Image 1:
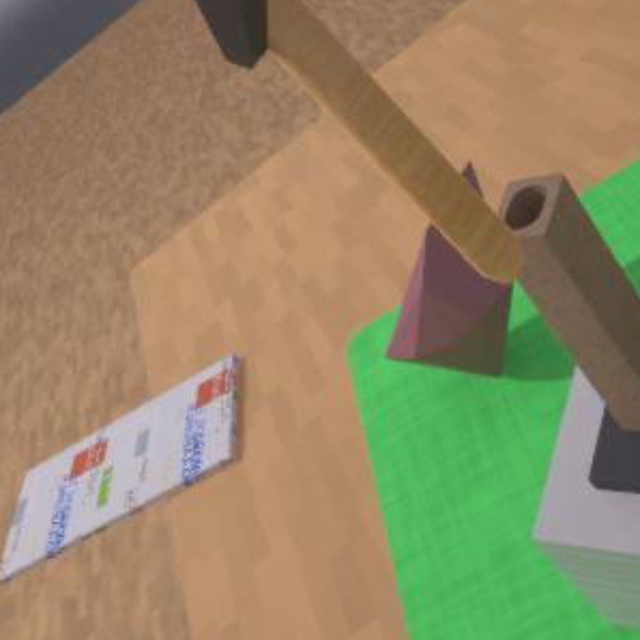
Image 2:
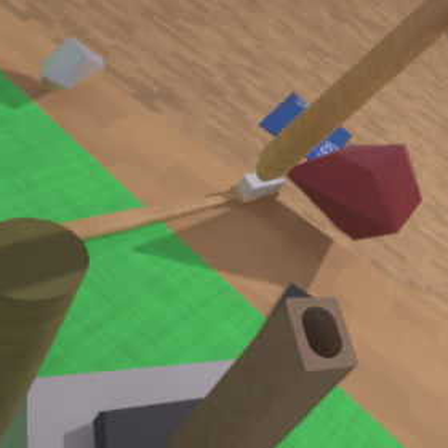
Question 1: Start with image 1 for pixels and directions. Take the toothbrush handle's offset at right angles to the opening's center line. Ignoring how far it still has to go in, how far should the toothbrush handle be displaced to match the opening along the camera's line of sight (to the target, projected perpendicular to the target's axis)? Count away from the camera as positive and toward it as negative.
+33.6 mm
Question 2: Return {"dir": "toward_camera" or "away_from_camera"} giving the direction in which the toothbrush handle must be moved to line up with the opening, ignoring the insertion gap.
{"dir": "away_from_camera"}
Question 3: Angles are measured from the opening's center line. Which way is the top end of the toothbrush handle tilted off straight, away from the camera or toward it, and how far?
Away from the camera, 9 degrees
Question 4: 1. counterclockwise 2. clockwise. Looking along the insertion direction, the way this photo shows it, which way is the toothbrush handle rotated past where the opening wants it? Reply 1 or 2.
2
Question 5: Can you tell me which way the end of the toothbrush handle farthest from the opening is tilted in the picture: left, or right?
Left
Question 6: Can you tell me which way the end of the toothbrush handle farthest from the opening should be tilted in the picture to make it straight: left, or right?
Right
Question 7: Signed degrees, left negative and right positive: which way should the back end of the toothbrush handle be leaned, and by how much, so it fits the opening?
+7°
